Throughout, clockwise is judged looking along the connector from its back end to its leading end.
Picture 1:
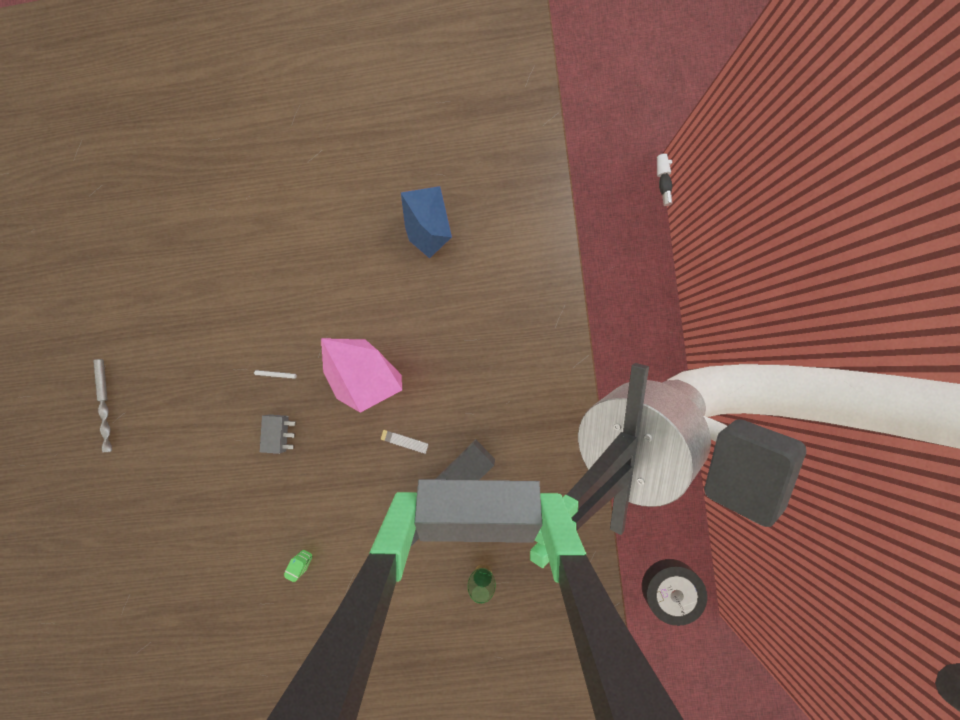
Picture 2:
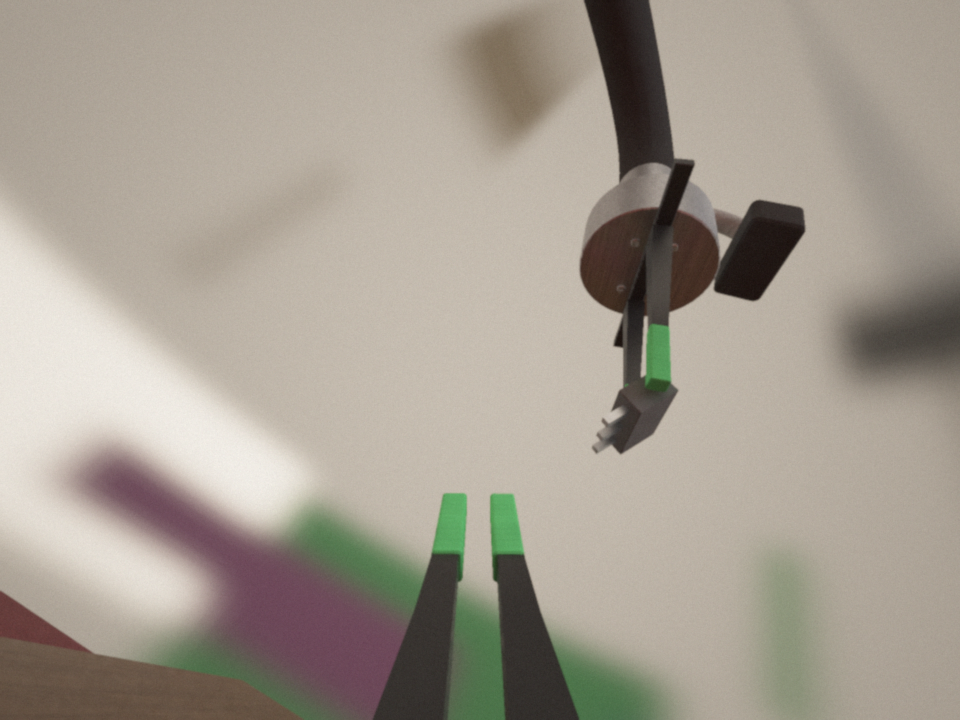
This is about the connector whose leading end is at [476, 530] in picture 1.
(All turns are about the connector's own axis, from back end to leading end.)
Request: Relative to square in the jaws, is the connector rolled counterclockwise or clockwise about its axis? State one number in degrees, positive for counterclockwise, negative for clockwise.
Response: 0
